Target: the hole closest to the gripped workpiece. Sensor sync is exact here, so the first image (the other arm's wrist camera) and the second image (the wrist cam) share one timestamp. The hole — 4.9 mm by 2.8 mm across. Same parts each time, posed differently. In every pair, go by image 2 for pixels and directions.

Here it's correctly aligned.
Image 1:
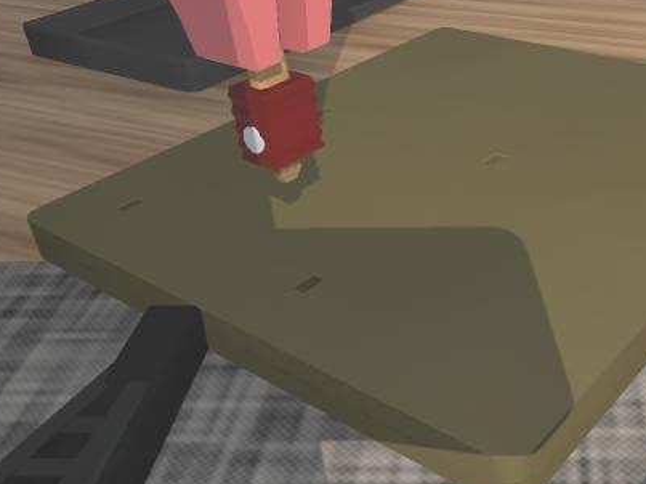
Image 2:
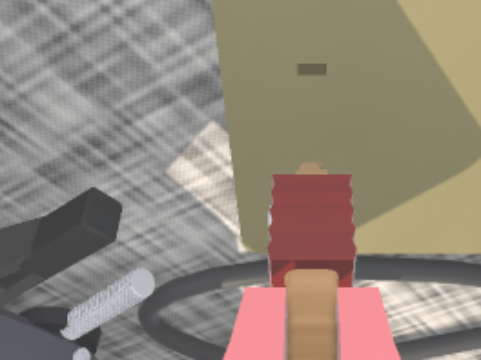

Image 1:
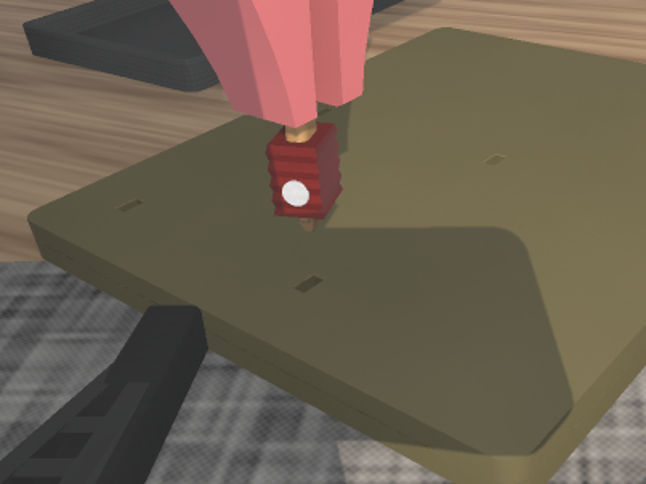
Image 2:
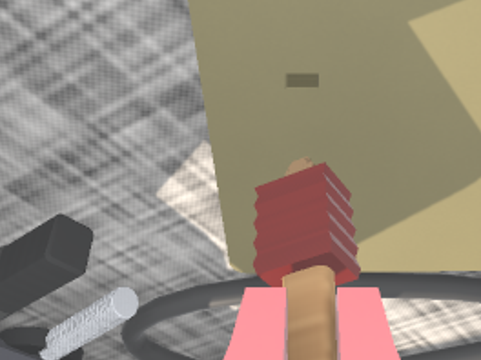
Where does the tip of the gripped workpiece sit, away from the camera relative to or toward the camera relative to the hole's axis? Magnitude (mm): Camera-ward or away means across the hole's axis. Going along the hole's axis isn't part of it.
away, 3.8 mm
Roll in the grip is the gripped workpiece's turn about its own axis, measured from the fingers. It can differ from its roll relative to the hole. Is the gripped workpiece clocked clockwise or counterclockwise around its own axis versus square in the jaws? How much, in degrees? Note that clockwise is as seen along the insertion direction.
counterclockwise, 27°
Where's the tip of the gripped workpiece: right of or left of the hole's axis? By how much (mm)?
0.0 mm
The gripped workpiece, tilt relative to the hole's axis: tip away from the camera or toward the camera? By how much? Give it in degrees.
toward, 2°
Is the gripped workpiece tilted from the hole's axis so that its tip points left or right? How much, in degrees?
left, 2°
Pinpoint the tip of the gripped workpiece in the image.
[302, 161]
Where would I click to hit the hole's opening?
[302, 81]
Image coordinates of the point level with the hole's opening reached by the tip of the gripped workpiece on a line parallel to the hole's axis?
[302, 98]

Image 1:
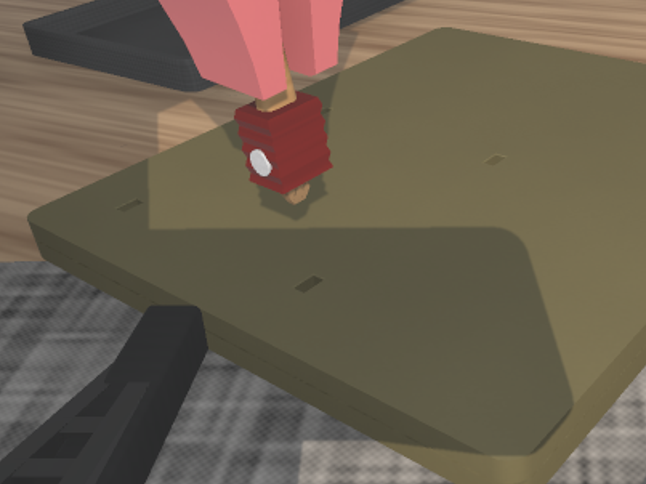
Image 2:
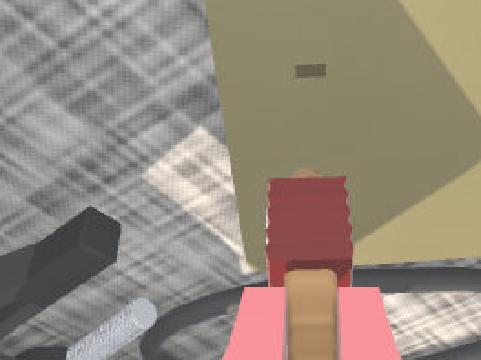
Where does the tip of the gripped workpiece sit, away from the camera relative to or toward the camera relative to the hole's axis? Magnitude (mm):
away, 3.4 mm
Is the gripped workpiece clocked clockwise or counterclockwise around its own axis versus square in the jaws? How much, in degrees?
0°
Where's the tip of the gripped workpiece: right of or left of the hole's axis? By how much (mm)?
left, 1.8 mm
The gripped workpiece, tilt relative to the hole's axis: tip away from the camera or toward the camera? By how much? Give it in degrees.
0°
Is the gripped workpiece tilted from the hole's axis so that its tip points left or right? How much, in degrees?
right, 1°
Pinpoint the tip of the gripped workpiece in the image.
[306, 170]
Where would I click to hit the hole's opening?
[310, 72]
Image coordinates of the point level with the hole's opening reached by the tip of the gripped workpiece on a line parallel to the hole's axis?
[301, 87]

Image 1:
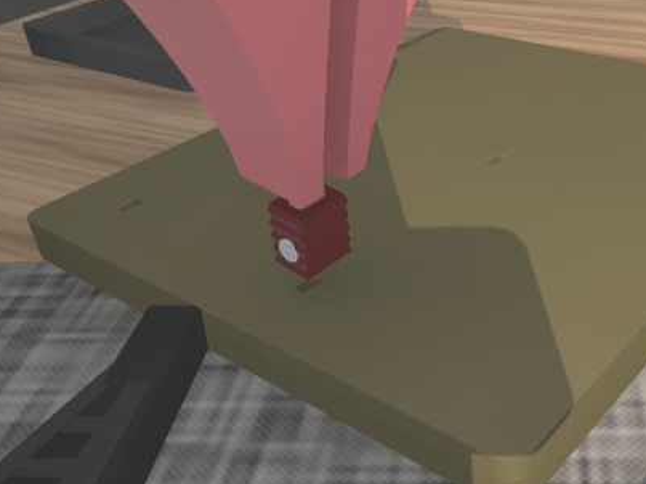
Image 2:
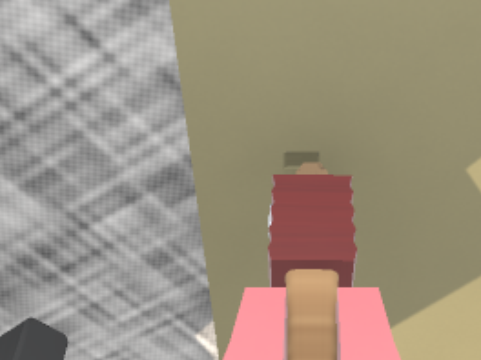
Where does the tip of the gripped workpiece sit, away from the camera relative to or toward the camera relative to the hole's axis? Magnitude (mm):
away, 0.6 mm
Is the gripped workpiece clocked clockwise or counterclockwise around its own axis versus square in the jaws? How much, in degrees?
clockwise, 1°
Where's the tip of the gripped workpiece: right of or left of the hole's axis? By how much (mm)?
right, 1.5 mm
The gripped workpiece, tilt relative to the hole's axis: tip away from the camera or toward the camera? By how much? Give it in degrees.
toward, 7°
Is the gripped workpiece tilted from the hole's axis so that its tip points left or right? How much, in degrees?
right, 2°
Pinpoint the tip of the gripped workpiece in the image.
[311, 165]
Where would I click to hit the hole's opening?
[301, 160]
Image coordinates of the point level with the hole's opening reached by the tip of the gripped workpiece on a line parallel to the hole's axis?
[311, 162]
